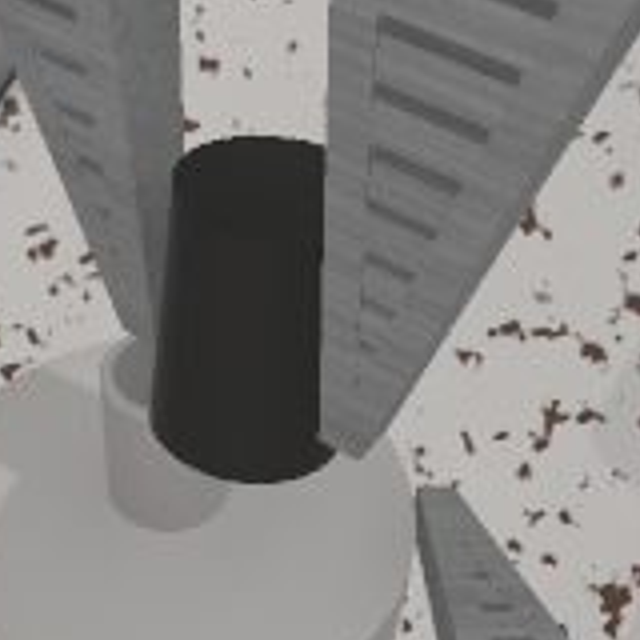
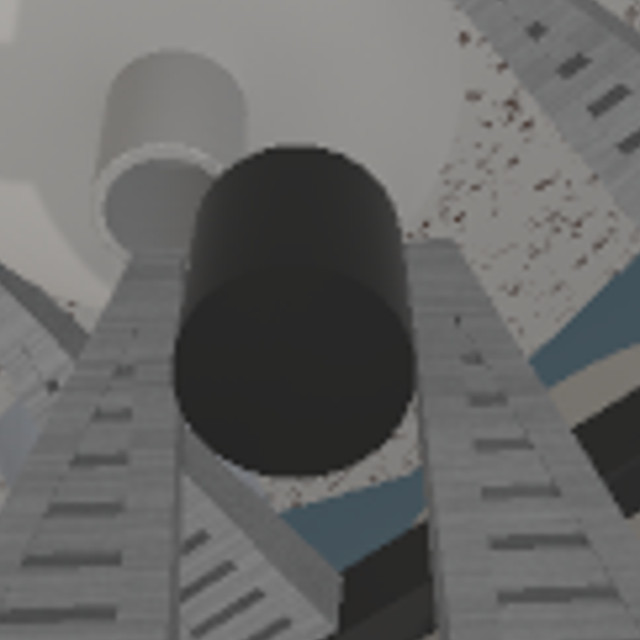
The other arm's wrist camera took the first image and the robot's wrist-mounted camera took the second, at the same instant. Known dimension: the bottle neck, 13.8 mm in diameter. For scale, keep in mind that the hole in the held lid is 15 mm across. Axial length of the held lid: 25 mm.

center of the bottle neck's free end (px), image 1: (167, 370)
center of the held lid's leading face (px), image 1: (245, 423)
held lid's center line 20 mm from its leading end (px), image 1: (275, 238)
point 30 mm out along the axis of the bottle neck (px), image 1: (164, 109)
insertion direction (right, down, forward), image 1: [-0.01, 0.62, 0.78]
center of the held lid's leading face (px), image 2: (297, 241)
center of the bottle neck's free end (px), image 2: (167, 212)
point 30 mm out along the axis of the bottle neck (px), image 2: (147, 433)
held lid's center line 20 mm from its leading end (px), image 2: (294, 345)
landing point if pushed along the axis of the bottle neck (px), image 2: (297, 230)
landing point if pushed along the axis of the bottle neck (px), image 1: (244, 435)
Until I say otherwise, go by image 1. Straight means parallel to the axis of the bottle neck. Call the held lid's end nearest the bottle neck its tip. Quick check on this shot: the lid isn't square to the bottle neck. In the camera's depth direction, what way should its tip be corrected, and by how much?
Away from the camera, 9°
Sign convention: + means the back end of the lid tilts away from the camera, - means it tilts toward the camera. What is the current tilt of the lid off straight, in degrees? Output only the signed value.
+9
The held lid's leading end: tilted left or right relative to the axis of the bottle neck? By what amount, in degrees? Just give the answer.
left, 5 deg
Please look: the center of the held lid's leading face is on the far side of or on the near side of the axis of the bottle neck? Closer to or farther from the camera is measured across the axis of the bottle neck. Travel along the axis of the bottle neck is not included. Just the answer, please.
near side
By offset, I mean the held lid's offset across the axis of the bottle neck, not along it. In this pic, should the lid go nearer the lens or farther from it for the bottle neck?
Farther
